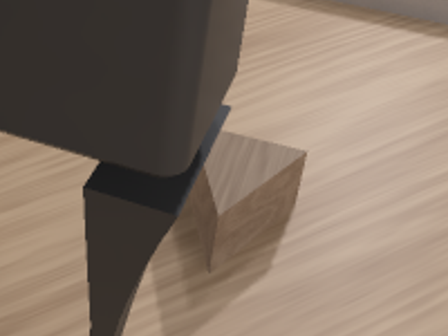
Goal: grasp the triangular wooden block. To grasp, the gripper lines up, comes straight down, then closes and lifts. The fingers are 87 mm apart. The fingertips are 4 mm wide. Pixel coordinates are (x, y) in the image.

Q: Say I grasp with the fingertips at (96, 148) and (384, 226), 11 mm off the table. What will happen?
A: It's held firmly, and lifts cleanly.
